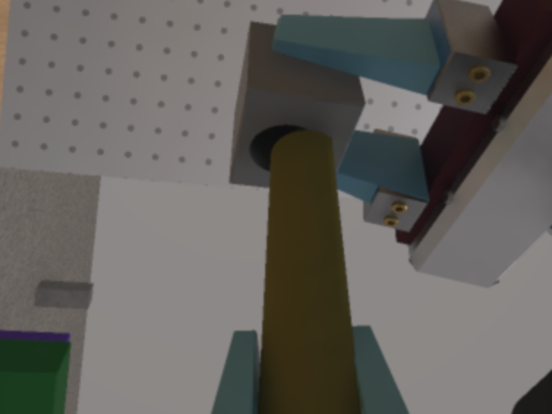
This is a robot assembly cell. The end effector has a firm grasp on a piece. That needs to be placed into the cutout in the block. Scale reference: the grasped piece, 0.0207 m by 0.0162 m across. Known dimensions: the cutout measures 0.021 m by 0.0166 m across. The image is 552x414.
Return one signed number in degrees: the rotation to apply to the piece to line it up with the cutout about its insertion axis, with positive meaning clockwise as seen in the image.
5
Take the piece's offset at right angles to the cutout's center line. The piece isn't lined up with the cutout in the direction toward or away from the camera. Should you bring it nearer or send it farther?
Nearer
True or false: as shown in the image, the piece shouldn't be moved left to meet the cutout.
False
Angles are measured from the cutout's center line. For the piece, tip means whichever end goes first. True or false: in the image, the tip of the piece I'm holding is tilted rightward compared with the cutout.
True
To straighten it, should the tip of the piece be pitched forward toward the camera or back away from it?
The tip should be pitched forward toward the camera.
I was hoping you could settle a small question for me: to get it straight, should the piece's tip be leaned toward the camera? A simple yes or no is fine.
Yes
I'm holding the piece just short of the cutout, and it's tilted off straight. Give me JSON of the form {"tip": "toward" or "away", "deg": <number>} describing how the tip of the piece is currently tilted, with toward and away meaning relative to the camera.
{"tip": "away", "deg": 4}
